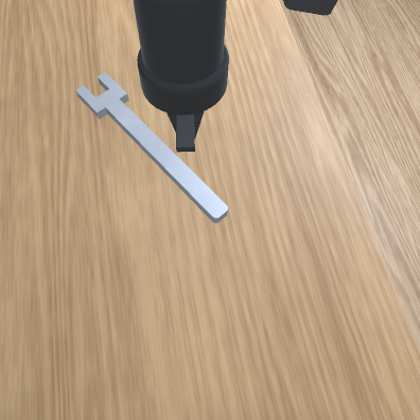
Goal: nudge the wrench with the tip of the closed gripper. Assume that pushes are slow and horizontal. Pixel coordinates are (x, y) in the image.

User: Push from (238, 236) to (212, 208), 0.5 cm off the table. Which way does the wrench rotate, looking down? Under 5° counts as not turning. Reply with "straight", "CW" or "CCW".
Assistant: straight
